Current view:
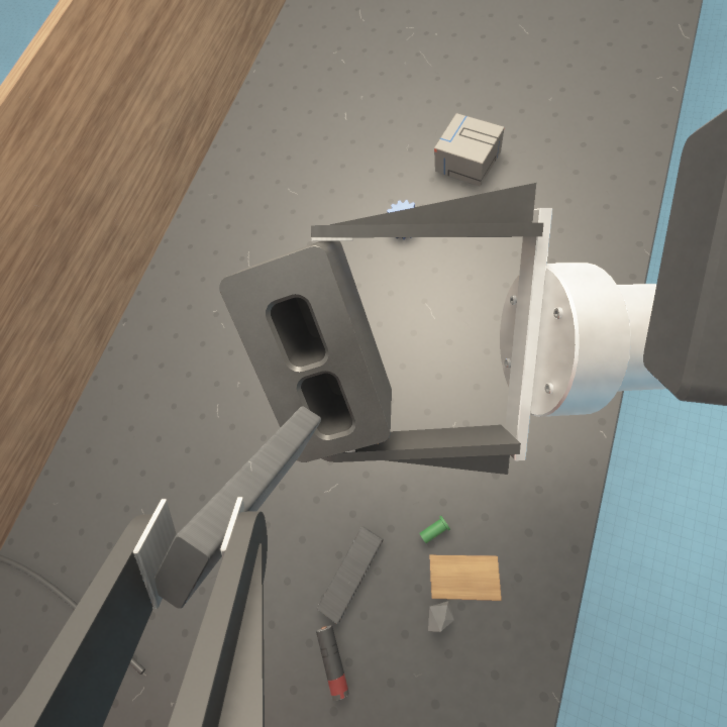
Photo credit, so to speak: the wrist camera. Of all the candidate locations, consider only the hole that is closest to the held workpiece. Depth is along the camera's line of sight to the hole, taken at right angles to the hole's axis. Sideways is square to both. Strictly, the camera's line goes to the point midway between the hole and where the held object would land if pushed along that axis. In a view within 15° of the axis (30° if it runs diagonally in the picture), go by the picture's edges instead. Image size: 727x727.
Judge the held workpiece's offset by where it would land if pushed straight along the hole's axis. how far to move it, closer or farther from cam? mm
closer, 6.5 mm

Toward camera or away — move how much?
6.5 mm toward the camera.

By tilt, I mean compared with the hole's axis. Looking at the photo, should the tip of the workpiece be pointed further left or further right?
It should be pointed further left.

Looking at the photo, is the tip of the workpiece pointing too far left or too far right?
It's pointing too far right.

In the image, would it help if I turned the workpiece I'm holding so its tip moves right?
No

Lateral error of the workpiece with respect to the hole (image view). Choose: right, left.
Left

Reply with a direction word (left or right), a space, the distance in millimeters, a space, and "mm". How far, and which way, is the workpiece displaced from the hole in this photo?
left 6.2 mm

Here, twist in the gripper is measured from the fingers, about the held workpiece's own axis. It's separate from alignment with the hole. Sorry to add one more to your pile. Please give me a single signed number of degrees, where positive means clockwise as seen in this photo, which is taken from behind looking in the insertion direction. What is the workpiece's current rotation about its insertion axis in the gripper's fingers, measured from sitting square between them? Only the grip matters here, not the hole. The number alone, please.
31

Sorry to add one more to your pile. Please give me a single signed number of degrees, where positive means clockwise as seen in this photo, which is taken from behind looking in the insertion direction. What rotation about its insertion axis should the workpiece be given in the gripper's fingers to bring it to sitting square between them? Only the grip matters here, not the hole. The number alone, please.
-31

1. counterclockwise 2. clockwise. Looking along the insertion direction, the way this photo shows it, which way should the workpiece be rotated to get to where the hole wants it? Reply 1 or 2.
1

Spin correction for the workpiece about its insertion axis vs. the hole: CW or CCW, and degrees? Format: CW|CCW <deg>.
CCW 49

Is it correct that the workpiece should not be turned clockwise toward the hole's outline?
Yes
